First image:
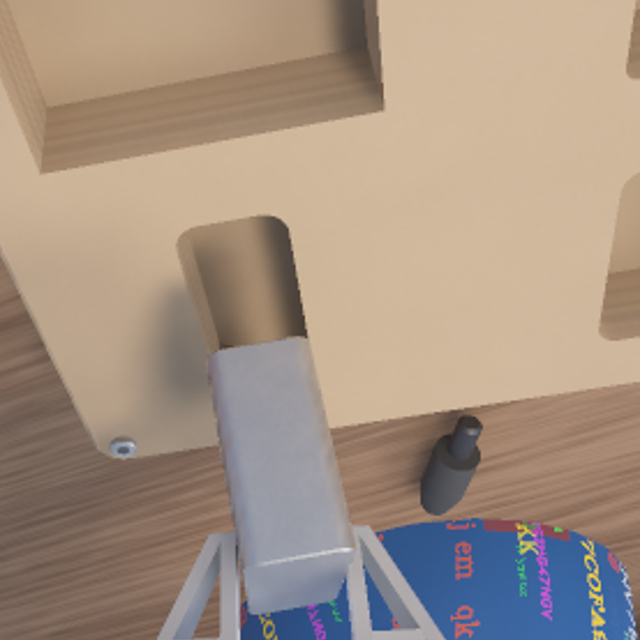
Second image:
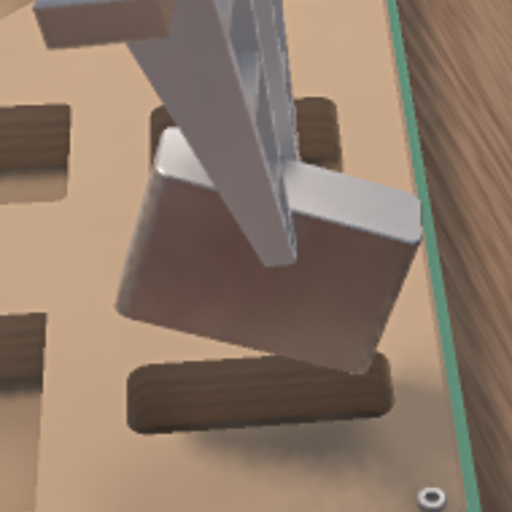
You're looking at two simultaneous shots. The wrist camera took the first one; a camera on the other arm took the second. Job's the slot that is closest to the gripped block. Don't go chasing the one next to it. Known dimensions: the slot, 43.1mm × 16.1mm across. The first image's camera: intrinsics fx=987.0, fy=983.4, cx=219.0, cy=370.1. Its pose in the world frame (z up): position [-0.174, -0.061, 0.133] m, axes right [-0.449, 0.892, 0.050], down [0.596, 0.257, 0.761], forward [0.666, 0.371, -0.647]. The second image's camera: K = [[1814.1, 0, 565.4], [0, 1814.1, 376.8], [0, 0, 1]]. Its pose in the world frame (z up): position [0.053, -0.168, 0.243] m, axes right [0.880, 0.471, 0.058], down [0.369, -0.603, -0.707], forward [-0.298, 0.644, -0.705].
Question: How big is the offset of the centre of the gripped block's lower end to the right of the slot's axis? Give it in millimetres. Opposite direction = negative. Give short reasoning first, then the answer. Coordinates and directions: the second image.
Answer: Leading end at [245, 321], slot at [260, 390]
Gap along the axis ≈ 15.7 mm
Pushed straight in, it lands at [251, 391]
Its miss has a component of 8.9 px left
Scale that way ≈ 6.19 px/mm
Offset = 8.9 / 6.19 = 1.4 mm
Answer: -1.4
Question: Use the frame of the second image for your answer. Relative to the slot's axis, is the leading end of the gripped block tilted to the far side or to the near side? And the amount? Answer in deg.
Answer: near side, 3°
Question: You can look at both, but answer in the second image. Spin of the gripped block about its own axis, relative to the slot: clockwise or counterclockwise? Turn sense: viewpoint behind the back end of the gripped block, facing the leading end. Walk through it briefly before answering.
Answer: Across its leading end, its midline runs from [117, 289] to [368, 352]
Matched to the slot, that would run from [116, 297] to [367, 344]
So it's rolled about 6° clockwise
Answer: clockwise
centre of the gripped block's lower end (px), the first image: [258, 397]
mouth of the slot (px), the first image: [252, 324]
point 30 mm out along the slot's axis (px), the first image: [268, 486]
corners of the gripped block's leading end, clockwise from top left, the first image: [203, 351], [310, 332], [300, 432], [219, 447]
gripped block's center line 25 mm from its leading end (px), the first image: [293, 569]
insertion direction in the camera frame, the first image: [-0.05, -0.76, 0.65]
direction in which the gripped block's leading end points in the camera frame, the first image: [-0.17, -0.91, 0.37]
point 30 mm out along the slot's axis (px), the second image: [248, 252]
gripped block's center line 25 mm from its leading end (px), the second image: [289, 196]
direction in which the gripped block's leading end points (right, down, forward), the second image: [-0.37, 0.73, 0.57]
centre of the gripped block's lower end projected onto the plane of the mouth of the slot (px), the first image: [251, 318]
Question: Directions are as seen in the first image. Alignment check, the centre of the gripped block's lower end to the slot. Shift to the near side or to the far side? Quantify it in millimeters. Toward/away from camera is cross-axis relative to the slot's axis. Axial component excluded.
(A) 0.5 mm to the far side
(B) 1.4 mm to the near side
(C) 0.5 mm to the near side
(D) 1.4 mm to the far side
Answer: D
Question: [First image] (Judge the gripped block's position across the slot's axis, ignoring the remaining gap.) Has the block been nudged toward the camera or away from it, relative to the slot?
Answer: Toward it
